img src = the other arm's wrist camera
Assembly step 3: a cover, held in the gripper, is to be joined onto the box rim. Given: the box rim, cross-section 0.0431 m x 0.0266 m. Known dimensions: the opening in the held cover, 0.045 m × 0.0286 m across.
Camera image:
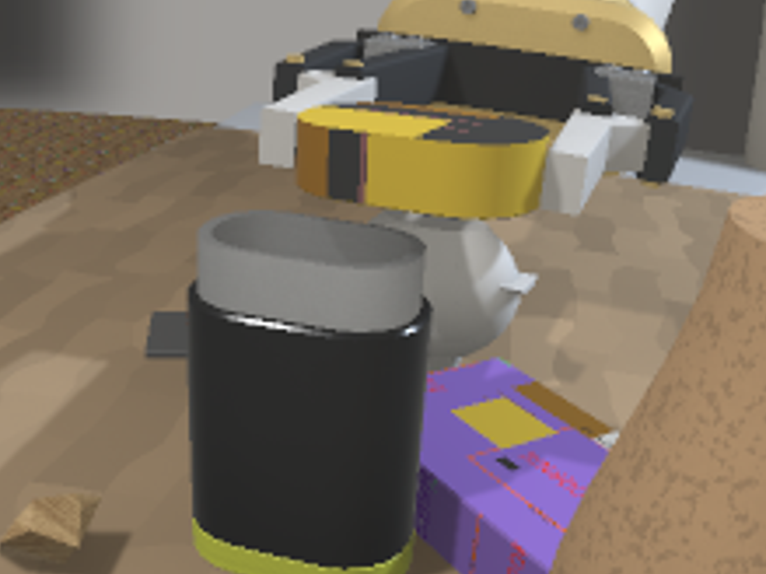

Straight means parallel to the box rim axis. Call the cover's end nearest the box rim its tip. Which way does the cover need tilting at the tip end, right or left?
Left
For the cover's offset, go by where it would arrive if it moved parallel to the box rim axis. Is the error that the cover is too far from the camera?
Yes
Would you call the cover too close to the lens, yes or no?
No
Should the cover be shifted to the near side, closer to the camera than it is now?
Yes
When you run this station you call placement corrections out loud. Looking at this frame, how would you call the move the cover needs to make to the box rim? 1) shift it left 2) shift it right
1
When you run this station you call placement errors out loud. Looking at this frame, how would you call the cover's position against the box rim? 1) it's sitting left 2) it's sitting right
2
